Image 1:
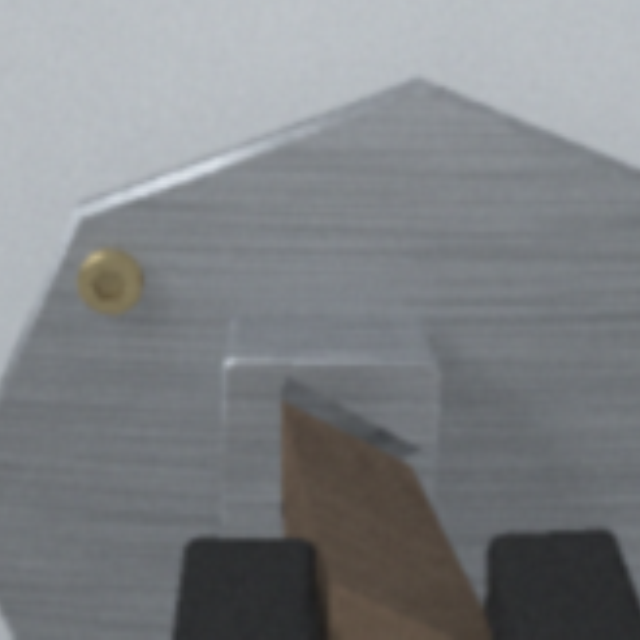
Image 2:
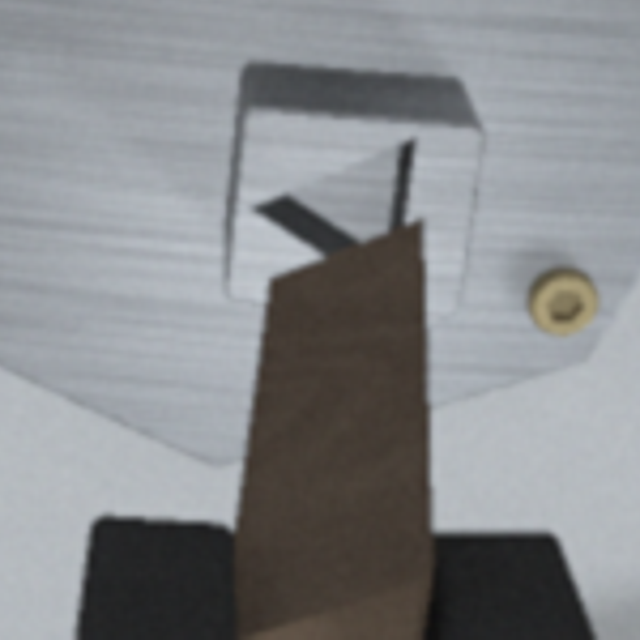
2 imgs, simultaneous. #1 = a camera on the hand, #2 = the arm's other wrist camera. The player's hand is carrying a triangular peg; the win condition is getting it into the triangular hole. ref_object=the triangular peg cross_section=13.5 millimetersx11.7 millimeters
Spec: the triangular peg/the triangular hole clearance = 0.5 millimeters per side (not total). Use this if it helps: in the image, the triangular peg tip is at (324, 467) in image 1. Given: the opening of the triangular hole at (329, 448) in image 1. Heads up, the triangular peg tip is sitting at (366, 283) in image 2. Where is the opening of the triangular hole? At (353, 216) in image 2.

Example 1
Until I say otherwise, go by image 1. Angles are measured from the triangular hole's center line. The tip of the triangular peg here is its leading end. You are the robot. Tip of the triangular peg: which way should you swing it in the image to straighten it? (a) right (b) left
a
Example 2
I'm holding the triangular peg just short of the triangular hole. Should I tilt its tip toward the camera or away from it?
Toward the camera.
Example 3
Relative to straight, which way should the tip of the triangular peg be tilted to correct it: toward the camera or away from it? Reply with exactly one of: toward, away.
toward
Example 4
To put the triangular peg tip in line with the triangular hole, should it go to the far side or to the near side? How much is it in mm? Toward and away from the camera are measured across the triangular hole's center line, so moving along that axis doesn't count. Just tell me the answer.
2 mm to the far side
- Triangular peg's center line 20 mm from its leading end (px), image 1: (349, 542)
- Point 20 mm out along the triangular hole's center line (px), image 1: (333, 538)
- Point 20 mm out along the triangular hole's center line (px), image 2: (372, 315)
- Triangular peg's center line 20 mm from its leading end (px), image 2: (361, 419)
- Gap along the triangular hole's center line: 9 mm
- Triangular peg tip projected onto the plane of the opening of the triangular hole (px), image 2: (358, 239)
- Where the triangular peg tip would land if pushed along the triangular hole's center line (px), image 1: (323, 428)
